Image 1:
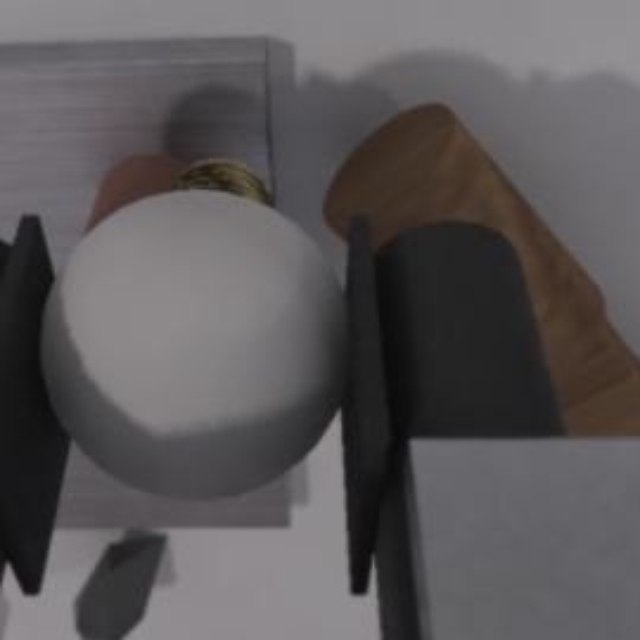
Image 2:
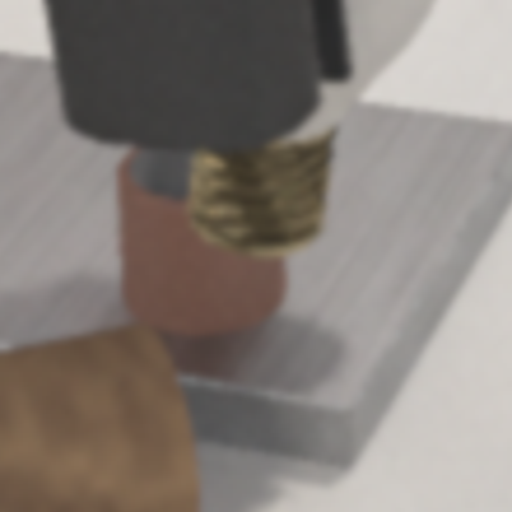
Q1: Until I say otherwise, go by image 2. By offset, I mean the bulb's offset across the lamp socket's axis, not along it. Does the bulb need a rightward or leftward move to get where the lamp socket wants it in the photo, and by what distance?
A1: Leftward, 4.7 mm
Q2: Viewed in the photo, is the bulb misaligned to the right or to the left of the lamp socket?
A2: Right
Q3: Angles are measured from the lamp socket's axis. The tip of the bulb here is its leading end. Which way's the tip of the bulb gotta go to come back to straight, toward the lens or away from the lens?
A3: Toward
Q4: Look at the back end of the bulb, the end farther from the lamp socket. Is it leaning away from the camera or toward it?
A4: Toward it
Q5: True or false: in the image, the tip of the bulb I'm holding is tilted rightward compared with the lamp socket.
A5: False
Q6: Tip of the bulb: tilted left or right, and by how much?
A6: Left by 7°
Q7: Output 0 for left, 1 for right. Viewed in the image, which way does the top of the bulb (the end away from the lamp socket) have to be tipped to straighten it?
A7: 0
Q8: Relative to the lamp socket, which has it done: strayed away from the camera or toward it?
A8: toward
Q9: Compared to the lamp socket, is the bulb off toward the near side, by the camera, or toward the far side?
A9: Toward the near side, 12.2 mm.
